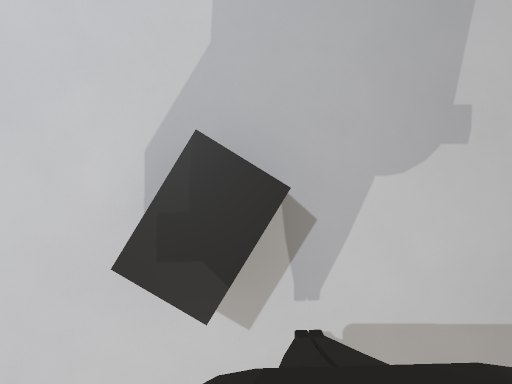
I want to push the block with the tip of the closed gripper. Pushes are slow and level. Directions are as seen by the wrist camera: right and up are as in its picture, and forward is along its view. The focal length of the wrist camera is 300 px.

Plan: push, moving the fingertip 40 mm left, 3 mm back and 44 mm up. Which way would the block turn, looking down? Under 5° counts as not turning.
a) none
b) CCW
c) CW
c

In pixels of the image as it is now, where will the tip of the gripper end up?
[213, 241]

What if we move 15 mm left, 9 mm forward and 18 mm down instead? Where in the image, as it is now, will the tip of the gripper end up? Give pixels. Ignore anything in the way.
[272, 372]

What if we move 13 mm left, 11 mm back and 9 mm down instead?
[278, 381]

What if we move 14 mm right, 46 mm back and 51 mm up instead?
[389, 241]
